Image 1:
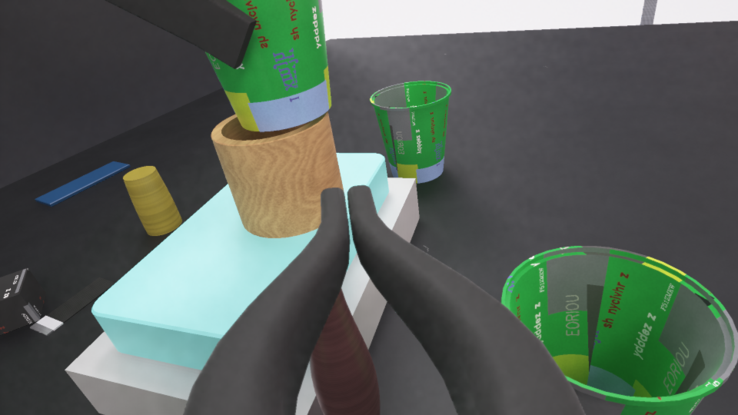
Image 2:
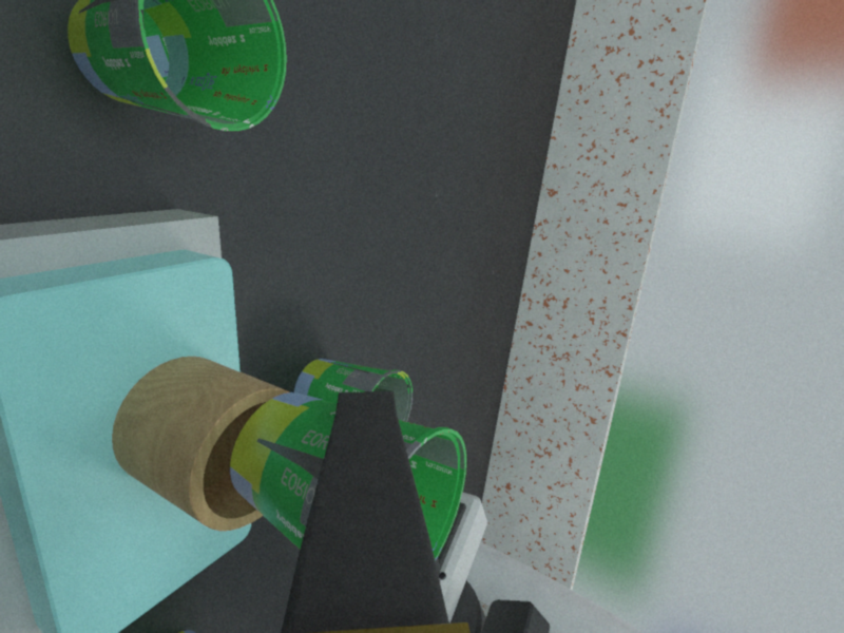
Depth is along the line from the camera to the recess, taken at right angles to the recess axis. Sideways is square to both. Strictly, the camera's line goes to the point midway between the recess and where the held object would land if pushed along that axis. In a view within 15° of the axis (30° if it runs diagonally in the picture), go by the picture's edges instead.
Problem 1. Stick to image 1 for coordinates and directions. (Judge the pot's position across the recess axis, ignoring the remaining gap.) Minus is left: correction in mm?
-8 mm

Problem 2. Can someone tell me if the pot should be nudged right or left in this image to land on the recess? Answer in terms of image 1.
It should be nudged left.

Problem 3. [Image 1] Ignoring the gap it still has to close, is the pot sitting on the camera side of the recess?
Yes

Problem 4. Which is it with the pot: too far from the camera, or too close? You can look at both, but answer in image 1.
Too close to the camera, 2 mm.

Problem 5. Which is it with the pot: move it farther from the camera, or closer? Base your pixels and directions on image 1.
Move it farther from the camera, 2 mm.
